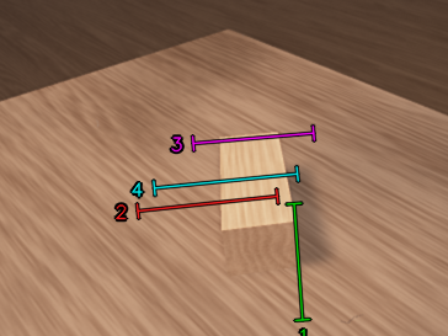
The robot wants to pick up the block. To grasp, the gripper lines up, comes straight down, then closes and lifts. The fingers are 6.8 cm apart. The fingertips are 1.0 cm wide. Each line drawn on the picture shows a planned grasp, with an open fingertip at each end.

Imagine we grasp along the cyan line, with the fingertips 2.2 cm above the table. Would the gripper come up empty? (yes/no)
no
